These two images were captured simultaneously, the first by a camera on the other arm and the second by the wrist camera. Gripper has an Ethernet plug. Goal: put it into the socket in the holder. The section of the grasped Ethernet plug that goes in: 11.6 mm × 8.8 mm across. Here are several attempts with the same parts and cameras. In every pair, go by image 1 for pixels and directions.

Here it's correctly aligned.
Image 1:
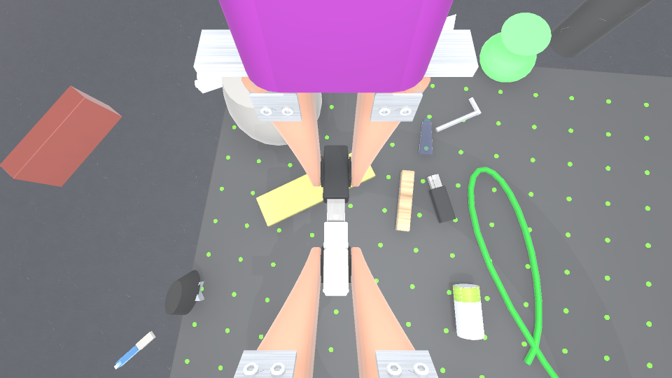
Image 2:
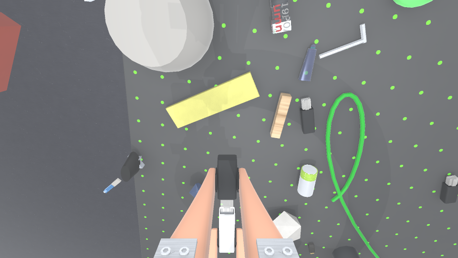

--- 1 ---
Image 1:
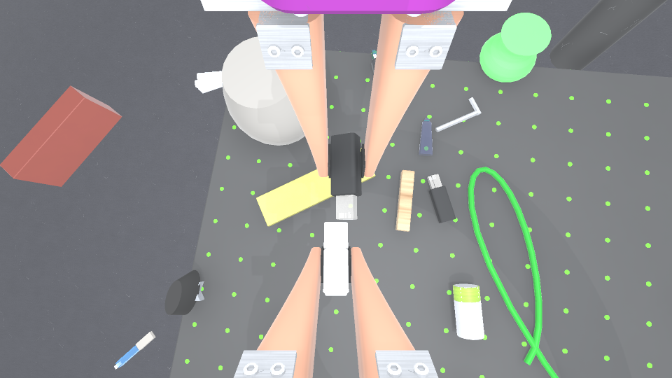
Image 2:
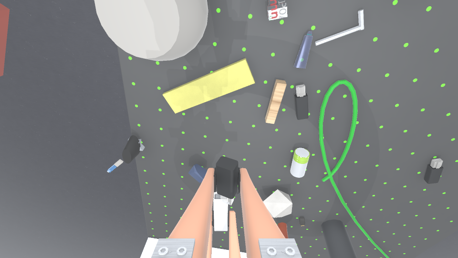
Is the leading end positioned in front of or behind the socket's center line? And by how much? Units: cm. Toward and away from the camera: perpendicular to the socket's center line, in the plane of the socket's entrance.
0.80 cm in front
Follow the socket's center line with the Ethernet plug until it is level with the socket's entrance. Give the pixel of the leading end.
(346, 221)

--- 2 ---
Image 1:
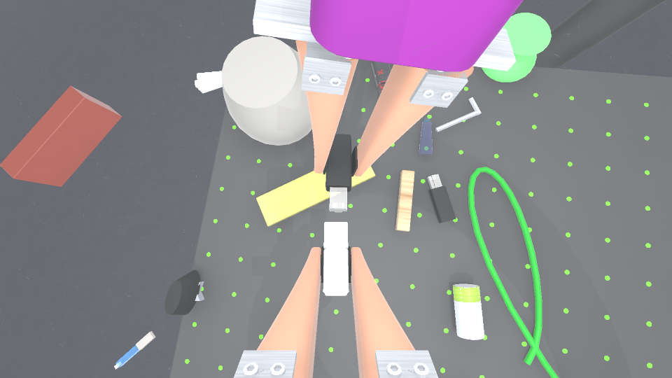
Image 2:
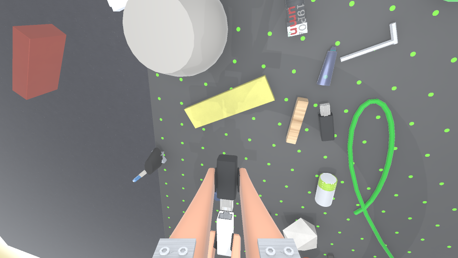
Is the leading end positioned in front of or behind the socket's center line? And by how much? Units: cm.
0.07 cm in front
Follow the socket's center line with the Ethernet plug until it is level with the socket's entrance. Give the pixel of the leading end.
(338, 224)

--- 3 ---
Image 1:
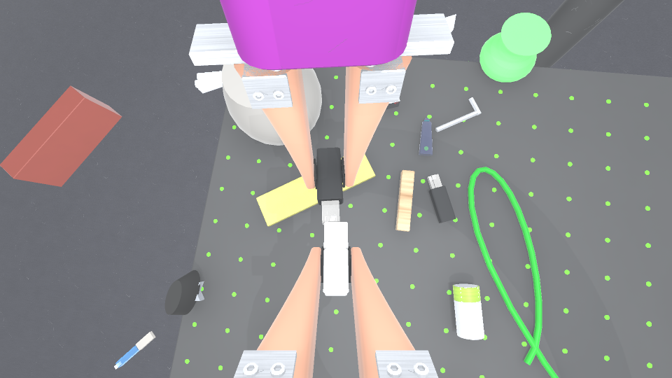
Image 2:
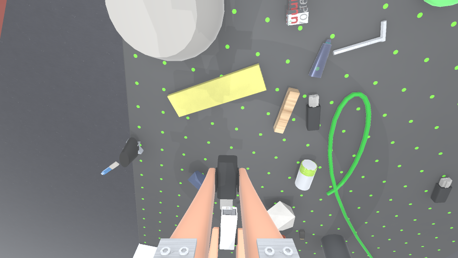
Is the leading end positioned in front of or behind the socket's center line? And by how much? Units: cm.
0.36 cm behind
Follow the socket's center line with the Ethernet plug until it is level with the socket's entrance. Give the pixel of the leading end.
(331, 226)

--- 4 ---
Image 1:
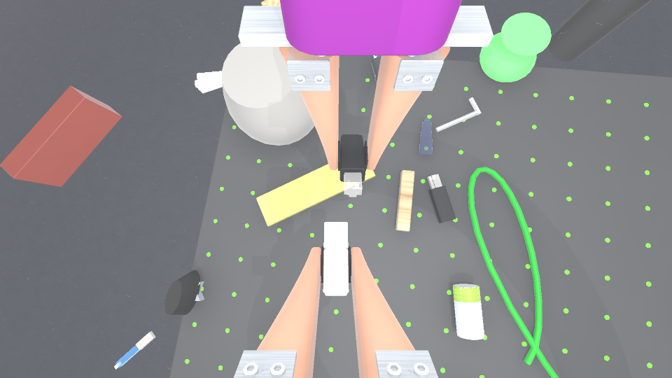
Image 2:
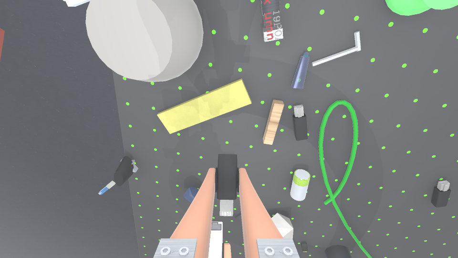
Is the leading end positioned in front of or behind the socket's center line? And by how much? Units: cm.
0.67 cm in front
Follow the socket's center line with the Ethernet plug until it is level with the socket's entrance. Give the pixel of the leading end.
(353, 221)
